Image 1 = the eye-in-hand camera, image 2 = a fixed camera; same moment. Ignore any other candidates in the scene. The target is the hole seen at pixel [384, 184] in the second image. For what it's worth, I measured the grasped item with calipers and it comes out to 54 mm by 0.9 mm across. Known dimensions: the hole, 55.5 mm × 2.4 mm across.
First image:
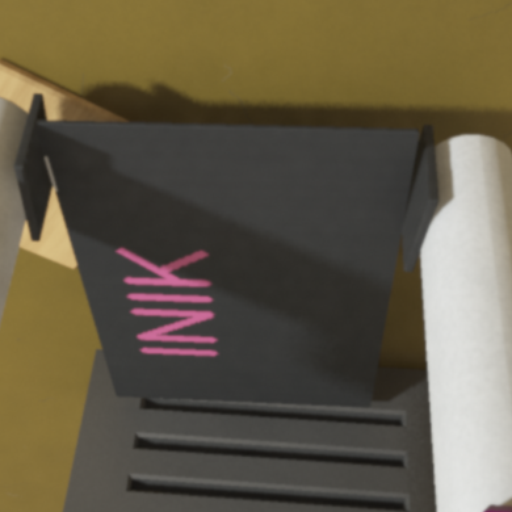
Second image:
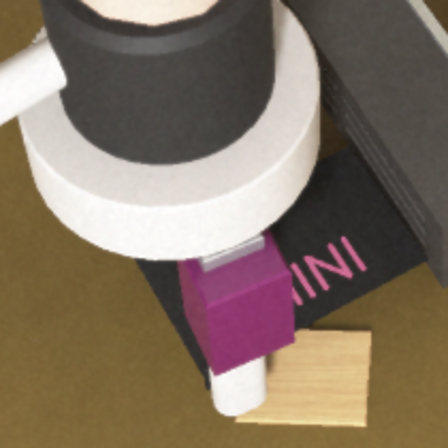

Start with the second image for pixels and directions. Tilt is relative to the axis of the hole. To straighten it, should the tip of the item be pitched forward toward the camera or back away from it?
The tip should be pitched forward toward the camera.
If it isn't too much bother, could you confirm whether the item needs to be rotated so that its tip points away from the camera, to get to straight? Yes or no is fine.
No
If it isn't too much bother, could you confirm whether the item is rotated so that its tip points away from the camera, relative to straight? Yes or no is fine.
Yes
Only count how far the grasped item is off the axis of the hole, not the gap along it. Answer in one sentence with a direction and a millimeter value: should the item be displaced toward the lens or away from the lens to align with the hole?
It should be displaced 2 mm away from the lens.
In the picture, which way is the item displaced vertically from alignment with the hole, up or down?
Down
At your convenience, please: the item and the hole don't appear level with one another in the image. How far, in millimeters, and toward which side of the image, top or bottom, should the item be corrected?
Toward the top, 6 mm
